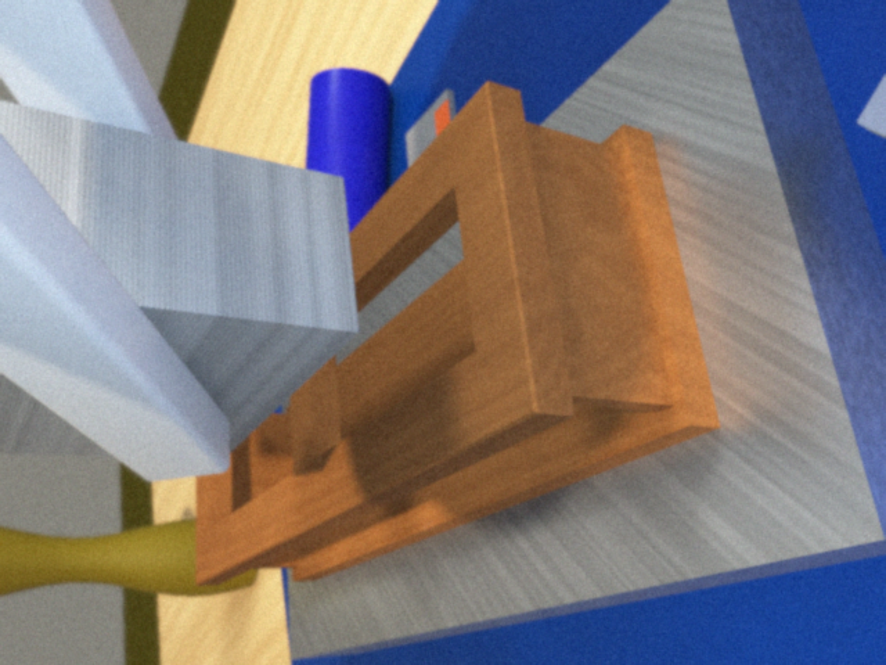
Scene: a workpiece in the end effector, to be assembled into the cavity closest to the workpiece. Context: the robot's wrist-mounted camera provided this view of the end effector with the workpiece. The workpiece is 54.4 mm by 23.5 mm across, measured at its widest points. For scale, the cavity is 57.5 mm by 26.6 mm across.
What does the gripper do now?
Roll the workpiece 2° clockwise, as seen from its rear end. Move the workpiece 1.3 mm up in the image and 2.4 mm farther from the camera. Then slide it straight in.
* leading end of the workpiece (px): [277, 336]
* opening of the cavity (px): [375, 339]
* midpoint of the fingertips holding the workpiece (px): [188, 349]
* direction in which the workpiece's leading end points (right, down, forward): [0.85, 0.10, 0.52]
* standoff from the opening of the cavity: 18.1 mm
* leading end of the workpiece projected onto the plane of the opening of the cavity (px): [380, 347]
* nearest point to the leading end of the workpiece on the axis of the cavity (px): [273, 327]
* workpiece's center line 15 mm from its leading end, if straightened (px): [180, 324]
